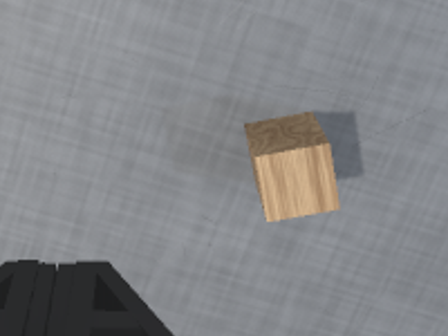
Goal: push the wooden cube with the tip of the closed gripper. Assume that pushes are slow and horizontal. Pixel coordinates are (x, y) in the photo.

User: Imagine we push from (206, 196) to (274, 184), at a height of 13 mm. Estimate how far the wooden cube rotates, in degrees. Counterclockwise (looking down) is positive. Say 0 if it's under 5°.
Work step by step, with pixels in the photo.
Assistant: In the photo, it goes mostly right.
The center of mass is at (290, 165).
The push's line passes below the center of mass.
Pushing right, below the center of mass, turns it counterclockwise.
Answer: 35
